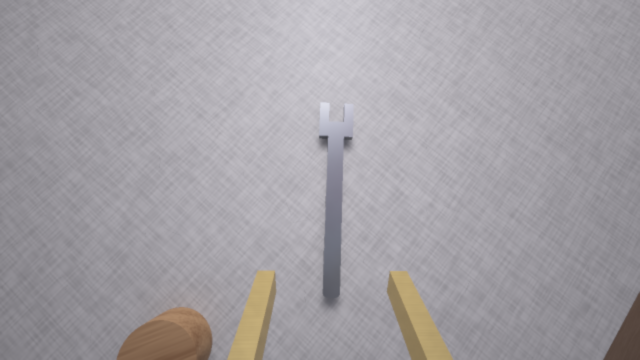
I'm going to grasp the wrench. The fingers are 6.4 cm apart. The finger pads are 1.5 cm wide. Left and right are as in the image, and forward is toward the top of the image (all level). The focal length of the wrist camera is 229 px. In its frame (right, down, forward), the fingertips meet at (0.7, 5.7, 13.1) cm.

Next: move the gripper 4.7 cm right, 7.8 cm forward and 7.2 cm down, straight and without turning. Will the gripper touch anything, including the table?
Yes

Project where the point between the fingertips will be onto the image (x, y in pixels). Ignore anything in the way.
(375, 173)

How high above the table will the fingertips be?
0.3 cm

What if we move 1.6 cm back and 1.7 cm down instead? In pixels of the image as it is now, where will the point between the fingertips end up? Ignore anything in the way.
(330, 300)

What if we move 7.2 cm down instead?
(326, 259)

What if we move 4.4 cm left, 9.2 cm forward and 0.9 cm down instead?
(265, 132)

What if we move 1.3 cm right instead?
(354, 280)
